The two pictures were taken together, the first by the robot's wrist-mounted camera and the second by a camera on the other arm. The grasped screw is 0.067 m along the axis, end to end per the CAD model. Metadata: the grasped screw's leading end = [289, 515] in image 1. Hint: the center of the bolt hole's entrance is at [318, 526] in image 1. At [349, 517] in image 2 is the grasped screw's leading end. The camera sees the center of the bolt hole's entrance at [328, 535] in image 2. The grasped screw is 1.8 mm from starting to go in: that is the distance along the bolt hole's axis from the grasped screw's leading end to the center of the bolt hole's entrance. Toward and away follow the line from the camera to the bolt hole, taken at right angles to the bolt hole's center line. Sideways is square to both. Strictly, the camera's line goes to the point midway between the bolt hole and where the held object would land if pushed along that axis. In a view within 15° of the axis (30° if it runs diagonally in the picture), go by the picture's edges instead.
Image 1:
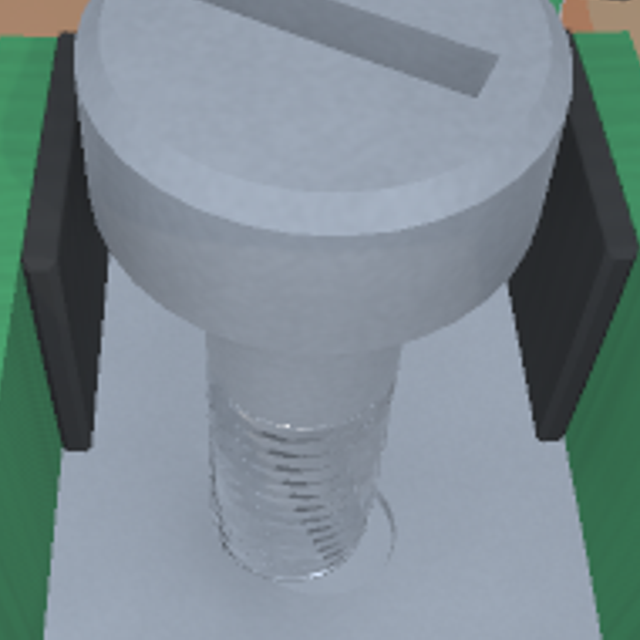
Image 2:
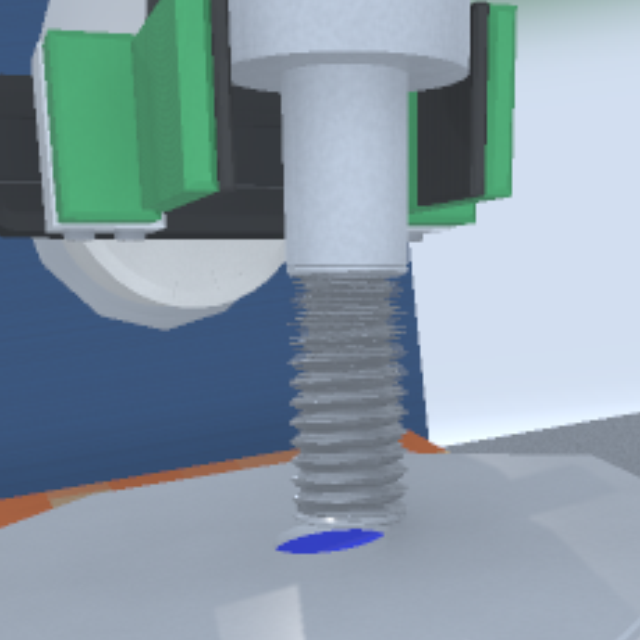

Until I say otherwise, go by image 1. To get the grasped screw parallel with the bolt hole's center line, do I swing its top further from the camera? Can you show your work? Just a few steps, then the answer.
If it were straight, the grasped screw would be seen about 29° from end-on
It's seen about 25° from end-on
Its top leans 29 - 25 = 4° nearer to the camera, so its tip points further from the camera
Answer: Yes
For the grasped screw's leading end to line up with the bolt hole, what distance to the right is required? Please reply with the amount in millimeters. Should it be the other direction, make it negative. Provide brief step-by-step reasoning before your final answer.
Tip at [289, 515], bolt hole at [318, 526]
Gap along the axis ≈ 1.8 mm
Pushed straight in, it lands at [286, 523]
Its miss has a component of 30.0 px to the left
Scale that way ≈ 9.74 px/mm
Offset = 30.0 / 9.74 = 3.1 mm
Answer: 3.1
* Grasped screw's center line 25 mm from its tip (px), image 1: [299, 393]
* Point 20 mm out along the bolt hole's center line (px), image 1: [358, 429]
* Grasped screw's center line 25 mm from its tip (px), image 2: [347, 326]
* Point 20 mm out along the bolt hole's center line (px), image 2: [308, 387]
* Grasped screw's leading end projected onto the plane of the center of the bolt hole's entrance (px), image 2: [351, 530]
